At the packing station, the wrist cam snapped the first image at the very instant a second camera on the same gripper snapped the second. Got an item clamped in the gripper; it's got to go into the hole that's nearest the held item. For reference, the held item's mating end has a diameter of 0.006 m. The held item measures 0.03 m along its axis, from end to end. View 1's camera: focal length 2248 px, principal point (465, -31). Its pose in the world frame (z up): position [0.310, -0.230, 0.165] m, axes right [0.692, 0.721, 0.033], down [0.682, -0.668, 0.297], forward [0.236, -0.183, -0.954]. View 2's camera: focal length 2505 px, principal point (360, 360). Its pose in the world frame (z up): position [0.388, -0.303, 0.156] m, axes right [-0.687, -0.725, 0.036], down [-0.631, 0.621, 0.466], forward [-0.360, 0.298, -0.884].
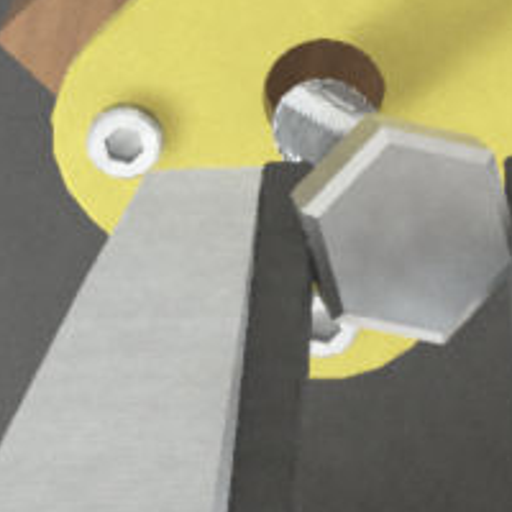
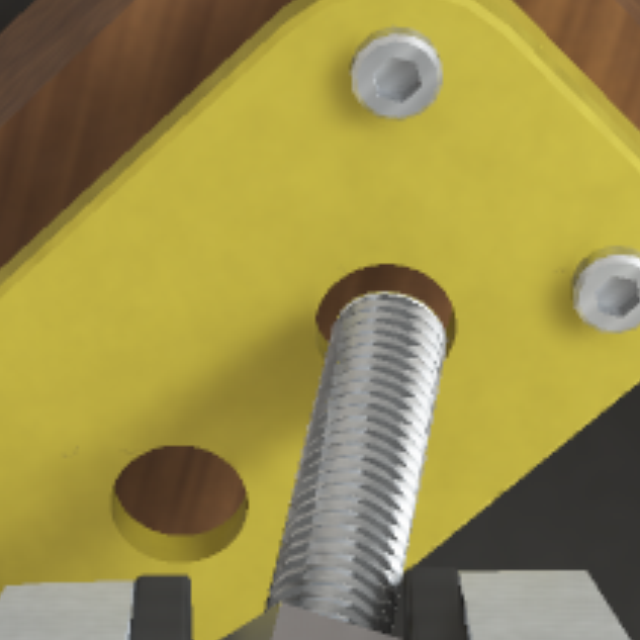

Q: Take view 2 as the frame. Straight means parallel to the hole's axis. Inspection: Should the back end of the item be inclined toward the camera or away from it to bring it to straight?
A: The back end should be inclined 10° toward the camera.
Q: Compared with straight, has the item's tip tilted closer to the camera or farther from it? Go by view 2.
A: Closer to the camera.
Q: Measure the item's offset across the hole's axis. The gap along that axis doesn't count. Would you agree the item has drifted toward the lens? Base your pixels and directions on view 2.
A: Yes
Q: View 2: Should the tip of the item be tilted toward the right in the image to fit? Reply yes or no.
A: no
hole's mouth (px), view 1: (324, 97)
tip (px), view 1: (321, 126)
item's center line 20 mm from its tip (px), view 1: (378, 194)
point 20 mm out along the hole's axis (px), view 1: (314, 233)
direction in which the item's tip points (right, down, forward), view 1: [-0.21, -0.10, 0.97]
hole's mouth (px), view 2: (385, 328)
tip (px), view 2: (390, 334)
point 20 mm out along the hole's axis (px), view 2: (404, 528)
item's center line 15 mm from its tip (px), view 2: (347, 530)
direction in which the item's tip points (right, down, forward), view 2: [0.14, -0.62, 0.77]
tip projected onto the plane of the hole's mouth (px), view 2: (388, 312)
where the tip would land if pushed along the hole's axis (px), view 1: (322, 111)
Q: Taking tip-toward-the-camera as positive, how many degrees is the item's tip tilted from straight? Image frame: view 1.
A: -12 degrees
